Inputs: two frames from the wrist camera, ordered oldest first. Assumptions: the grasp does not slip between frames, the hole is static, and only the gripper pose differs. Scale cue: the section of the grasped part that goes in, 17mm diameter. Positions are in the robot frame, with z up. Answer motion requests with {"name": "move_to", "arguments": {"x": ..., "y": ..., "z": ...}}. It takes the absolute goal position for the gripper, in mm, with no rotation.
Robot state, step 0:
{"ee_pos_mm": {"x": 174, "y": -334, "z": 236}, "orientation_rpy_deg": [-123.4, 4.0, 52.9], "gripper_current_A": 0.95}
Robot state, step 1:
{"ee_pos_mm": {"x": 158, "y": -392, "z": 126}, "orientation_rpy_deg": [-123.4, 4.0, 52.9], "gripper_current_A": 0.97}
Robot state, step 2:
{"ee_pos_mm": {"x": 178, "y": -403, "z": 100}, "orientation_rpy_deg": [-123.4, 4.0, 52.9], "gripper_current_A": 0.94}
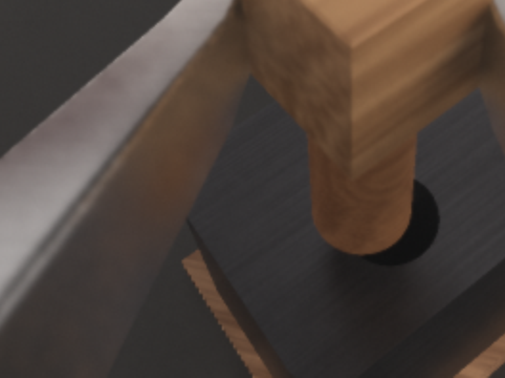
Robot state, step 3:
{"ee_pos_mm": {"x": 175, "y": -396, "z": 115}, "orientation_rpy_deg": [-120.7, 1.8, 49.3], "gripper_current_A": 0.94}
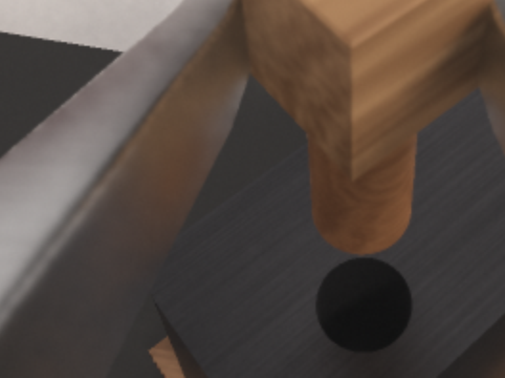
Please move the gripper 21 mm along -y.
{"name": "move_to", "arguments": {"x": 175, "y": -417, "z": 115}}
